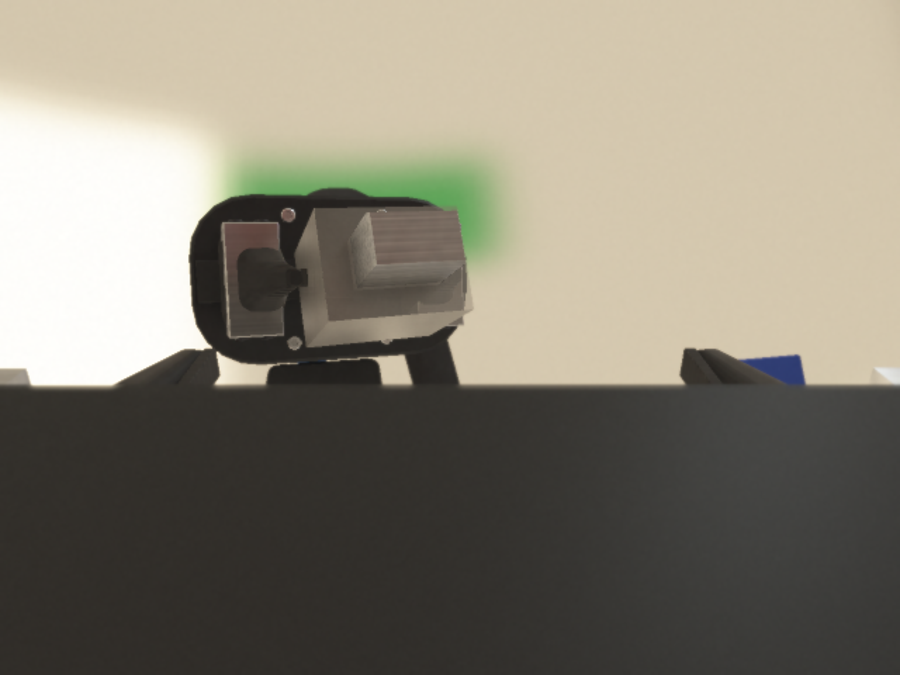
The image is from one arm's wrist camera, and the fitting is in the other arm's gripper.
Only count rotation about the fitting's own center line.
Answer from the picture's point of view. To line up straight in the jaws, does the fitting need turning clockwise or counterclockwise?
Clockwise

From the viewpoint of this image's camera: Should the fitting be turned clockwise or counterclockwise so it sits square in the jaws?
Clockwise

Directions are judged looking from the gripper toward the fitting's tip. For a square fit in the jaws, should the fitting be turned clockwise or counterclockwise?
Counterclockwise
